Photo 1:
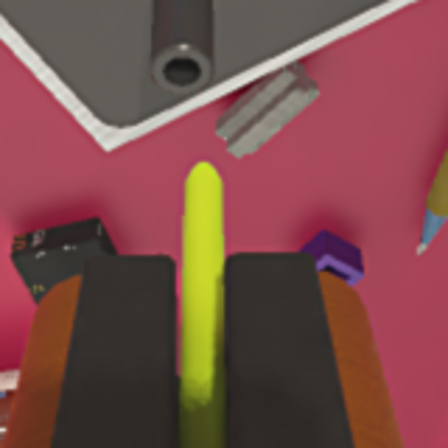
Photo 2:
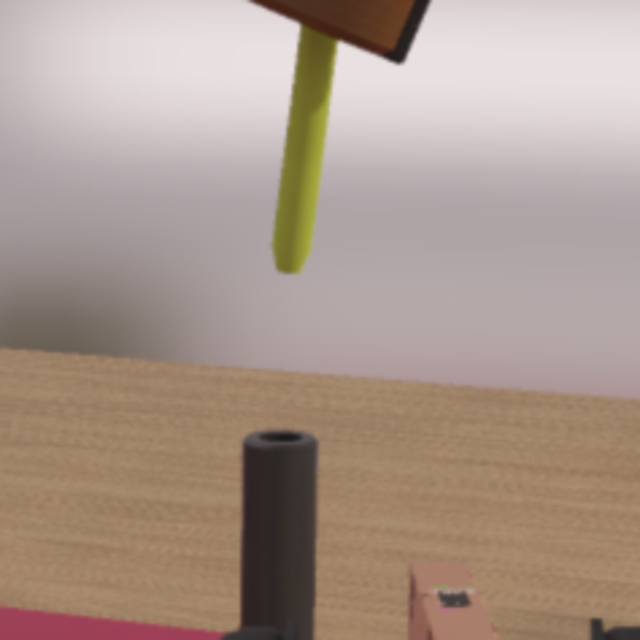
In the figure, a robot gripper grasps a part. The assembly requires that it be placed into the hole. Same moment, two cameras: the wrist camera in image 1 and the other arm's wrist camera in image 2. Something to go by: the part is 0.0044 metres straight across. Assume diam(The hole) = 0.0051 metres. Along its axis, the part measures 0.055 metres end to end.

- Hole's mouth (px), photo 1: (182, 71)
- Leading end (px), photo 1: (203, 171)
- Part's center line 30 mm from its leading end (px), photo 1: (202, 364)
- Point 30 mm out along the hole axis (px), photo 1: (180, 244)
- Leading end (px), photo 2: (288, 272)
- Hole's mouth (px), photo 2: (280, 437)
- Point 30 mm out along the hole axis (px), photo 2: (285, 173)
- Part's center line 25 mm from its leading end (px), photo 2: (317, 47)
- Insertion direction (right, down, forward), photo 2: [-0.03, 0.99, 0.13]
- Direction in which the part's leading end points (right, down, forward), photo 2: [-0.14, 0.98, 0.12]
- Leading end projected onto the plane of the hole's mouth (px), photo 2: (285, 442)
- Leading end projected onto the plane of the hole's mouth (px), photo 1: (202, 67)
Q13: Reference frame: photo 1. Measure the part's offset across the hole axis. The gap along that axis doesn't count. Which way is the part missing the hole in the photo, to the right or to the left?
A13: It's missing it to the right.
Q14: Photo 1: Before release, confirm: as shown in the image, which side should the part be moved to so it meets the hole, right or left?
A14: Left
